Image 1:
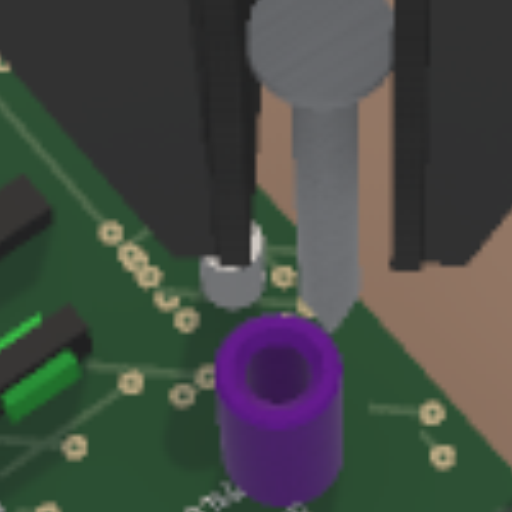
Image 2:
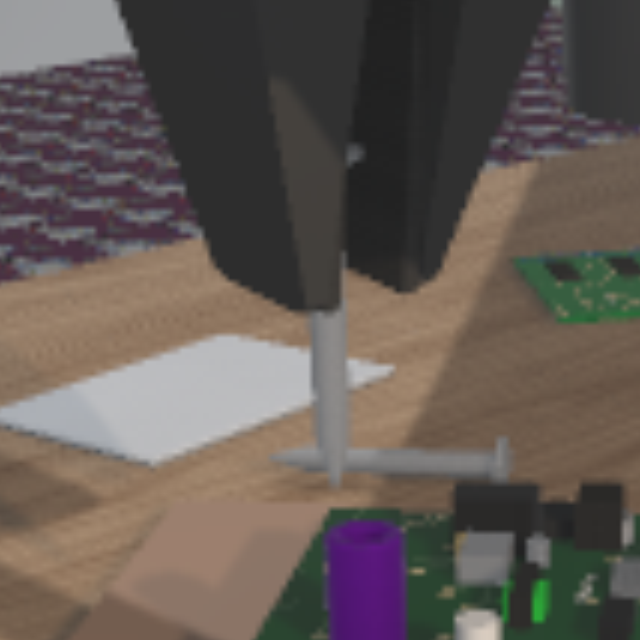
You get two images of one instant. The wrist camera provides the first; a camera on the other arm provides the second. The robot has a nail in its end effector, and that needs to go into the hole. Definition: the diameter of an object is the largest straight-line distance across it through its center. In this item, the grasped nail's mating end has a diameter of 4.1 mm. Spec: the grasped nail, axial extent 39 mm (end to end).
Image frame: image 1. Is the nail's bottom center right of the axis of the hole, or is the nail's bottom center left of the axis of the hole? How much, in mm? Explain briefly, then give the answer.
Bottom at (330, 328), hole at (277, 368)
Gap along the axis ≈ 6.5 mm
Pushed straight in, it lands at (332, 368)
Its miss has a component of 54.3 px right
Scale that way ≈ 13.97 px/mm
Offset = 54.3 / 13.97 = 3.9 mm
Answer: right, 3.9 mm

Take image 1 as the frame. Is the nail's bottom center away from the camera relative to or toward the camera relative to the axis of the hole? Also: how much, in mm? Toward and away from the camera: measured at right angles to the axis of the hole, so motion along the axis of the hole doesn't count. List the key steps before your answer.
Image 1: bottom at (330, 328), hole at (277, 368)
Image 2: bottom at (335, 487), hole at (364, 532)
Let g be the gap along the axis, d the offset away from image 1's camera, and s the offset to the right in image 1
s ≈ 3.9 mm
In image 1 it looks 2.6 mm out along the axis: 0.44 g + 0.9 d - 0.02 s = 2.6
In image 2 it looks 5.2 mm out along the axis: 0.93 g - 0.26 d - 0.24 s = 5.2
Solving: g = 6.5 mm, d = -0.2 mm
Answer: toward, 0.2 mm
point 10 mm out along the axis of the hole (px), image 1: (273, 305)
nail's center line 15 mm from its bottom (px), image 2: (329, 360)
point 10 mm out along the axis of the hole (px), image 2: (360, 450)
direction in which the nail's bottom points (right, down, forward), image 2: [0.05, 0.97, 0.24]
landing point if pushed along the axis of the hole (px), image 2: (337, 541)
